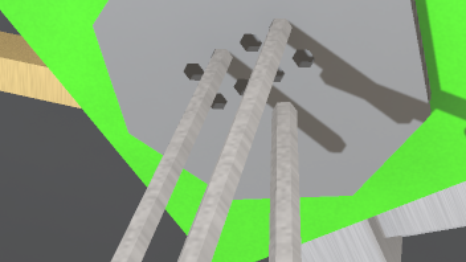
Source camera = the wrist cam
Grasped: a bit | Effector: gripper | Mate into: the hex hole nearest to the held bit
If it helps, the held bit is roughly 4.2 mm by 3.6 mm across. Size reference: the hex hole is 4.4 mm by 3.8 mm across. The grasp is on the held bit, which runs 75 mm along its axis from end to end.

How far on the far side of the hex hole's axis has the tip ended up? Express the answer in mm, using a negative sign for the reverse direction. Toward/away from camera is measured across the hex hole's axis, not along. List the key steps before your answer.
Tip at (284, 110), hex hole at (303, 58)
Gap along the axis ≈ 16.9 mm
Pushed straight in, it lands at (301, 55)
Its miss has a component of 2.5 px closer to the camera
Scale that way ≈ 4.49 px/mm
Offset = 2.5 / 4.49 = 0.6 mm
So: -0.6
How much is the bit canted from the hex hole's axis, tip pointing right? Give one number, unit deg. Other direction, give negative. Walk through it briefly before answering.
Tip at (284, 110)
30 mm back along its center line: (285, 241)
If it were straight, that would be at (242, 248)
The difference has a component of 39.0 px right
At about 7.65 px/mm, that's 39.0 / 7.65 = 5.1 mm
Its tail end leans asin(5.1 / 30) = 10° that way, so its tip points left
So: -10
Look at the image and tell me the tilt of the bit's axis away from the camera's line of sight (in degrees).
34
